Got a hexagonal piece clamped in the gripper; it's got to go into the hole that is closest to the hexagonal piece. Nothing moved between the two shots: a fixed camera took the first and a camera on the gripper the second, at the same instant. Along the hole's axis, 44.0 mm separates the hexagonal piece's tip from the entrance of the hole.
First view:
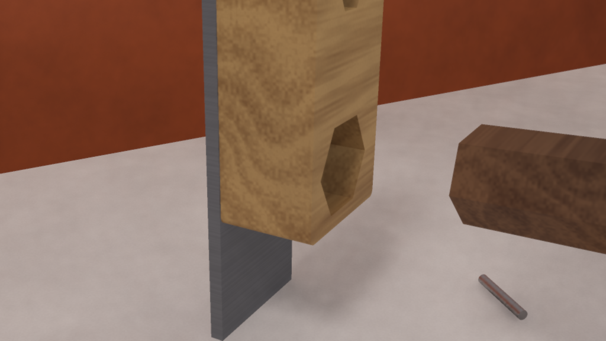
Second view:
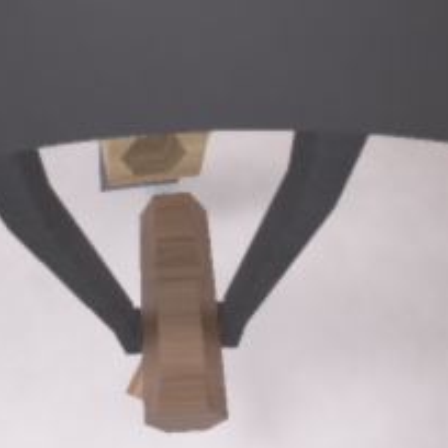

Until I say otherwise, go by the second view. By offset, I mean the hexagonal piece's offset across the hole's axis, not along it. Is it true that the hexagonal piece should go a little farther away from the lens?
Yes

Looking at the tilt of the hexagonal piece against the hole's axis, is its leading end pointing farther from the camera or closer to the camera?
Farther

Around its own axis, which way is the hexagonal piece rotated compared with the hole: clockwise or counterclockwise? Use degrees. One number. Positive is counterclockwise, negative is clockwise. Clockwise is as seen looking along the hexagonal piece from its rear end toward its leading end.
8

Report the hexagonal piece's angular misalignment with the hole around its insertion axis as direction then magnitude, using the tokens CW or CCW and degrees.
CCW 8

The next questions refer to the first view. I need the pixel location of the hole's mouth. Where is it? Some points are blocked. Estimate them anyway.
[344, 165]

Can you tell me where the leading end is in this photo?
[472, 174]

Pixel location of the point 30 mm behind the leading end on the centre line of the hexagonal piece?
[568, 189]

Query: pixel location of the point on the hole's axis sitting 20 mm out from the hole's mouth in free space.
[398, 176]

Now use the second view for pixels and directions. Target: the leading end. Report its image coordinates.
[173, 213]

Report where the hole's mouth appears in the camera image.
[154, 155]

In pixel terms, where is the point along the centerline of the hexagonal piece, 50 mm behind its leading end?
[178, 301]

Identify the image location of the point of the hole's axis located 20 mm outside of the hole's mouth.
[161, 183]

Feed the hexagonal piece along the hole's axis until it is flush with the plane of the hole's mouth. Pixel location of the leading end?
[155, 148]

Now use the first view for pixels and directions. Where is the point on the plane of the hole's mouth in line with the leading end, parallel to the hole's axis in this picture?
[345, 150]
